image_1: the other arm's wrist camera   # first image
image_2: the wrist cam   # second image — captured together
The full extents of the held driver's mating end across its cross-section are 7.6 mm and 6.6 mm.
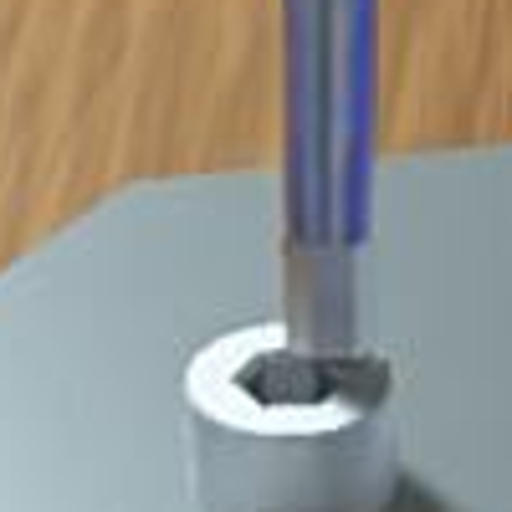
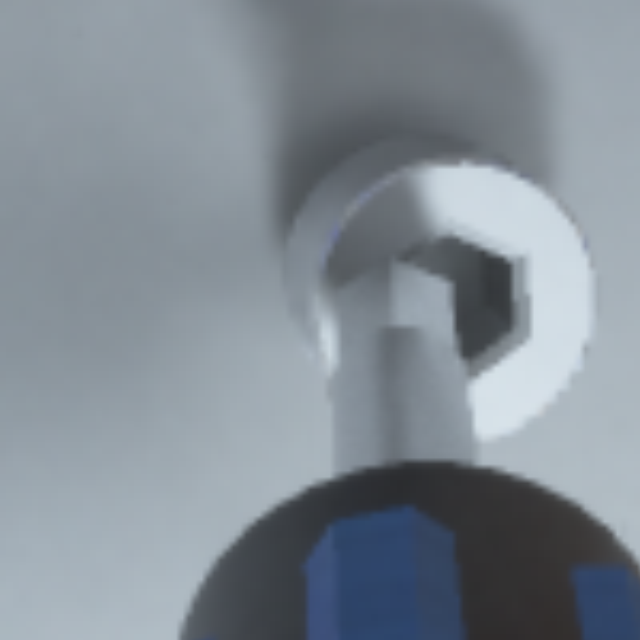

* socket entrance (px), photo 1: (290, 377)
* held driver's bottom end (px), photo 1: (330, 353)
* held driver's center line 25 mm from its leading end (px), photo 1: (330, 50)
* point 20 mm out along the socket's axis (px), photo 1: (283, 162)
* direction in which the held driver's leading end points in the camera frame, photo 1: [-0.04, 0.93, 0.37]
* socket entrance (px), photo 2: (456, 304)
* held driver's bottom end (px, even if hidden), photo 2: (394, 314)
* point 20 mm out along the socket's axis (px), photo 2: (534, 372)
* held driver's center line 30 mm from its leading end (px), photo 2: (413, 559)
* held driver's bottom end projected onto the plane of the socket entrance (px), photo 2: (390, 310)
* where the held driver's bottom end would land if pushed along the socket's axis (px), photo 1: (330, 363)
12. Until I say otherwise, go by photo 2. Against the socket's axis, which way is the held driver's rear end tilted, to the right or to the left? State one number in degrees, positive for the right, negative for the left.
-9
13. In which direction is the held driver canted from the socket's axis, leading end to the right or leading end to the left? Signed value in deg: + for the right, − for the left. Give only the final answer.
9
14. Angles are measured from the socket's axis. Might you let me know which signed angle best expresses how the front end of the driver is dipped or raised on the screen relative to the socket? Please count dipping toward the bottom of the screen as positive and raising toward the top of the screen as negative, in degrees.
-14°
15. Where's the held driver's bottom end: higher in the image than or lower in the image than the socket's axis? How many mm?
lower, 0.3 mm
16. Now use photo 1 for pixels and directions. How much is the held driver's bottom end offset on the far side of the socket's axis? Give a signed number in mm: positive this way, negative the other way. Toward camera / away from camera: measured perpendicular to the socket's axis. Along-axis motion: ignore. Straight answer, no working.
2.0
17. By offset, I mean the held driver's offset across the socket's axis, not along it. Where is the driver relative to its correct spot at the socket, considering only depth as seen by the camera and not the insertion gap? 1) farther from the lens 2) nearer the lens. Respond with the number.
1
